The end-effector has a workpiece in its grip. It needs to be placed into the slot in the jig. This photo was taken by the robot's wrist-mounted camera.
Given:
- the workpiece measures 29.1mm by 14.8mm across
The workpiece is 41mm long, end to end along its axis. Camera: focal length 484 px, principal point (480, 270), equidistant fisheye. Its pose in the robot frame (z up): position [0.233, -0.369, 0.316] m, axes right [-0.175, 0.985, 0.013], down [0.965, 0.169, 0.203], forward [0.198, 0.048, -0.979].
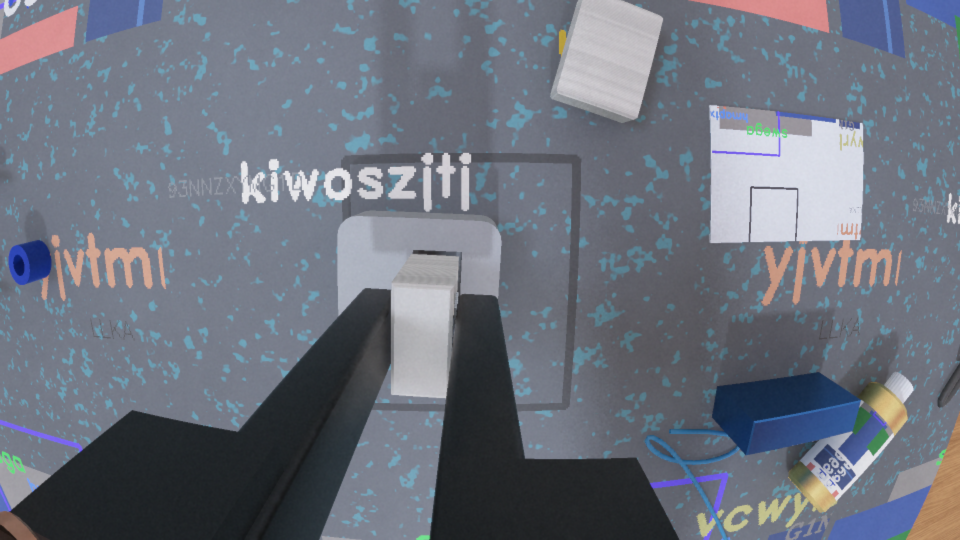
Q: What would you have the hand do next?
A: It's lined up and straight, so slide it straight in.

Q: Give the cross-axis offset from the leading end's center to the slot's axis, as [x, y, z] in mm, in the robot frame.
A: [-0.1, 0.4, 0.0]

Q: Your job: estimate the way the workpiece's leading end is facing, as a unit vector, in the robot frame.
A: [0.00, 0.00, -1.00]

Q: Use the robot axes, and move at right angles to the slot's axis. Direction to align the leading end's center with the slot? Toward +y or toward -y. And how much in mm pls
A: +y, 0.4 mm

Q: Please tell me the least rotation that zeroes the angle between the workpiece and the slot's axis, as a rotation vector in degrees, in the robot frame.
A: [0, 0, 0]
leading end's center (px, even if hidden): (433, 299)
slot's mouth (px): (435, 296)
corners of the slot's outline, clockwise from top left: (412, 249), (462, 251), (458, 340), (411, 338)
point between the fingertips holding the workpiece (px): (428, 320)
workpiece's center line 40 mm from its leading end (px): (421, 343)
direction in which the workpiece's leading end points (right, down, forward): [-0.02, -0.20, 0.98]
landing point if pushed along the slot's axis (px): (434, 296)
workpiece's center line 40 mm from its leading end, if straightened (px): (420, 343)
